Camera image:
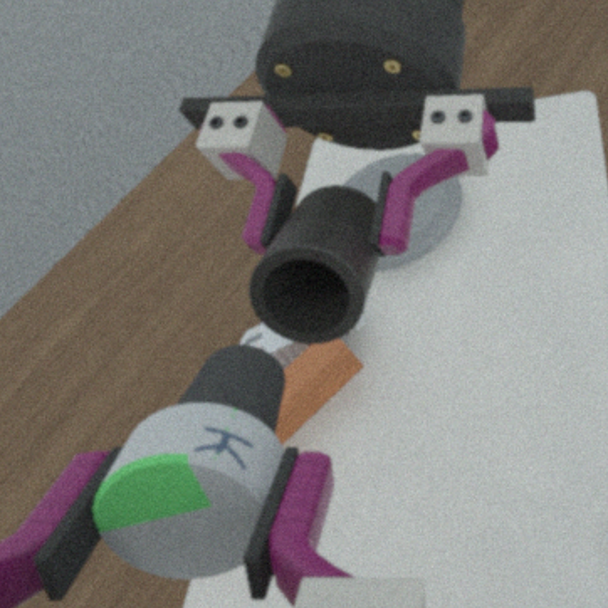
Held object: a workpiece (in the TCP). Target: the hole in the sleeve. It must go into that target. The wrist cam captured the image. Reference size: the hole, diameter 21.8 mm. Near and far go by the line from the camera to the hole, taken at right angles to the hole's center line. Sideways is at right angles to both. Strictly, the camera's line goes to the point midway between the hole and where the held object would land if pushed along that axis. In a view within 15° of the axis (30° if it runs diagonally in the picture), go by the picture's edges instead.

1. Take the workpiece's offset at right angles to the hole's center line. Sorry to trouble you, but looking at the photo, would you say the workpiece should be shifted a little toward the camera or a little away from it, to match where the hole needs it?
toward
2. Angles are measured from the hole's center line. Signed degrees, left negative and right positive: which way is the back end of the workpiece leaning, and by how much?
+4°
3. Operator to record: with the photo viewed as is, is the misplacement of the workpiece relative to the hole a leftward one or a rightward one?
Leftward
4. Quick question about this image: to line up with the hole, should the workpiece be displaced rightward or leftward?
It should be displaced rightward.
